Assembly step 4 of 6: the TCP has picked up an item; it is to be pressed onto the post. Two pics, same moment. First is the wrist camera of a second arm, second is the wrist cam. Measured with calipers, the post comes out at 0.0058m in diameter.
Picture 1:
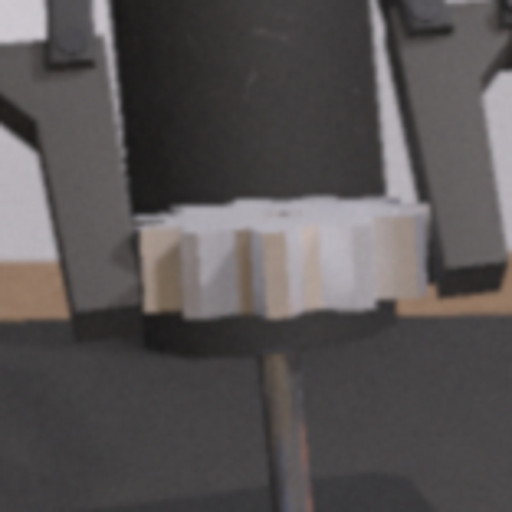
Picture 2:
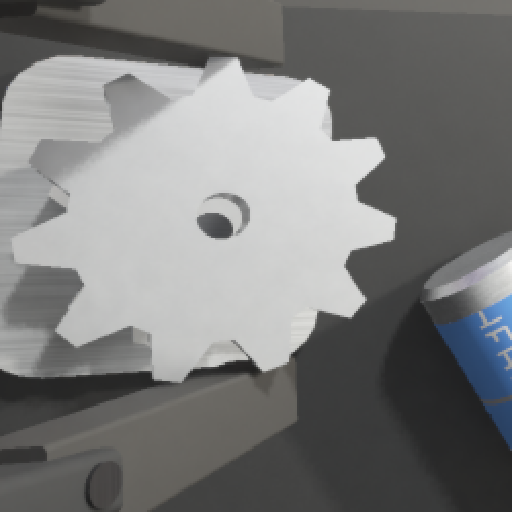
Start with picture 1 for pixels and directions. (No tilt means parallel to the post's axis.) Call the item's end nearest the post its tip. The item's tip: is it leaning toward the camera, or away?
toward

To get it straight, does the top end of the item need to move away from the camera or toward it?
Toward

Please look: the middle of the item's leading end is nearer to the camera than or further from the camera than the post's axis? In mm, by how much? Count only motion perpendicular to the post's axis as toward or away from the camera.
0.2 mm further
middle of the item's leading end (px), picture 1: (284, 293)
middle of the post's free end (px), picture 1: (277, 350)
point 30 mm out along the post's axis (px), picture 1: (258, 146)
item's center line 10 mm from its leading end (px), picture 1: (281, 225)
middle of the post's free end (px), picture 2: (211, 231)
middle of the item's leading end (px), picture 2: (216, 219)
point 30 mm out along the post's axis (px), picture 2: (235, 233)
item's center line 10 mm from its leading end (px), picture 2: (222, 216)
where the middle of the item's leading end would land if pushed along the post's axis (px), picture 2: (210, 219)
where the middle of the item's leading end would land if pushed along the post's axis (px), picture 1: (289, 348)

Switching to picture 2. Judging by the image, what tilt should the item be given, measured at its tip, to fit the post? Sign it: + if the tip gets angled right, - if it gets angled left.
-1.6°

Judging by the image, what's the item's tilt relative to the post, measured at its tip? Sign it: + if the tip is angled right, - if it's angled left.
1.6°
